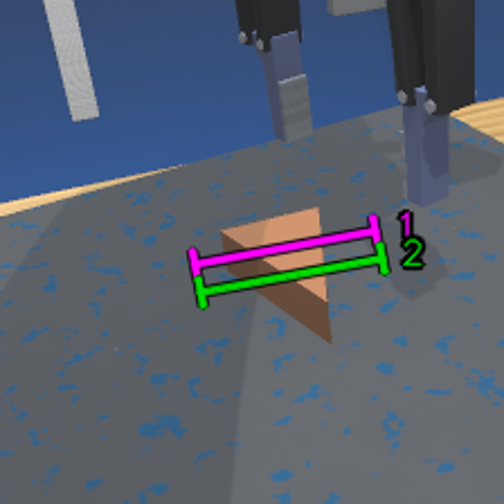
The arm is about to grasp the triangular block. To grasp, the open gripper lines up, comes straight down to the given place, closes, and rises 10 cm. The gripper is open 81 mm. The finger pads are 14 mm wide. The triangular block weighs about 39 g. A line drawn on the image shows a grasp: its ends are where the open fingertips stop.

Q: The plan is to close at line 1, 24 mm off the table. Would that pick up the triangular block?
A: No
